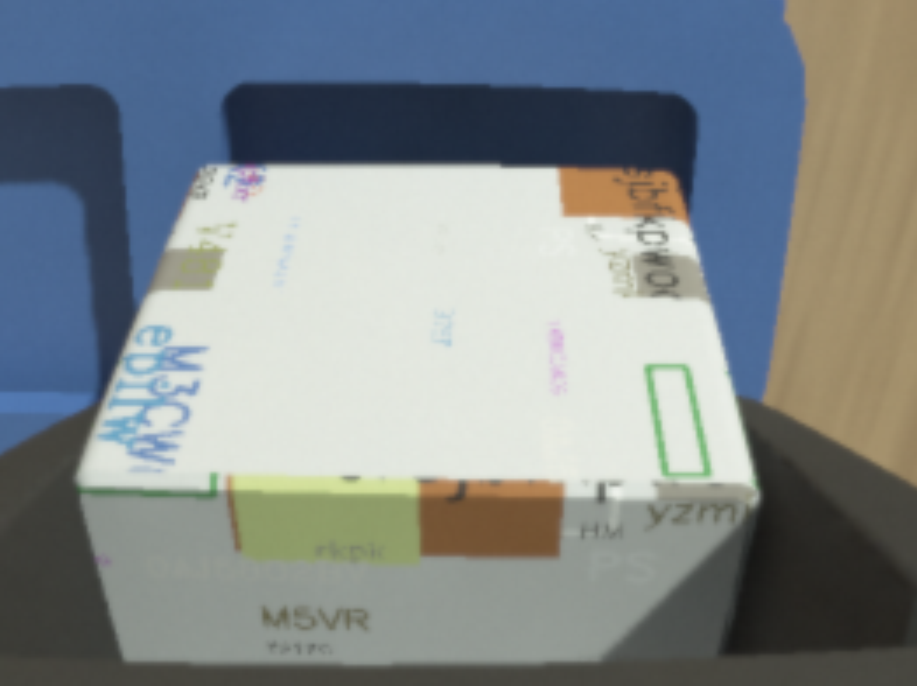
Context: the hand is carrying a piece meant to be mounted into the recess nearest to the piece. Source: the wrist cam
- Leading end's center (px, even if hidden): (435, 319)
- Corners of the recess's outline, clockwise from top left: (218, 81), (701, 94), (665, 426), (234, 417)
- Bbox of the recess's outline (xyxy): [218, 81, 701, 426]
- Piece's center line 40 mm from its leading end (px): (419, 590)
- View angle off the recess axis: 21 degrees
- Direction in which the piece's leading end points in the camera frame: [0.03, -0.62, 0.79]
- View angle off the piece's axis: 34 degrees
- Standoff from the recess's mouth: 8.2 mm
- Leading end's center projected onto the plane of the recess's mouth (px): (435, 289)

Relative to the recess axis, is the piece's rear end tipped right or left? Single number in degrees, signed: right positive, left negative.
-2

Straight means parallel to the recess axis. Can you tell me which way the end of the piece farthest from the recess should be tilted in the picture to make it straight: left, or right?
Right

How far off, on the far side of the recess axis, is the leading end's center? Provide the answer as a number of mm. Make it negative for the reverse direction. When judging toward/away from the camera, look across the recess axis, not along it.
3.4

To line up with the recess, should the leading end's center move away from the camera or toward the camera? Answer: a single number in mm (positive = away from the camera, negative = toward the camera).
-3.4

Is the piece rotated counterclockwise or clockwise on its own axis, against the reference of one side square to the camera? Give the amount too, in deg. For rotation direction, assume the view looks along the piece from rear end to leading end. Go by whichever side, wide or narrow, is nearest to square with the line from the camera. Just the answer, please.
Counterclockwise, 3 degrees

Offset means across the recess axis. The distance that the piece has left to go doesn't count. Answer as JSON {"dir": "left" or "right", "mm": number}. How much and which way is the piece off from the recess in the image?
{"dir": "left", "mm": 2.3}

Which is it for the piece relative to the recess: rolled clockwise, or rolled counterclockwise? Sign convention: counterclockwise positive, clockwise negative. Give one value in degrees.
1

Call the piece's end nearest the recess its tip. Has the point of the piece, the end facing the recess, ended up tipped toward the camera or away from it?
Toward the camera
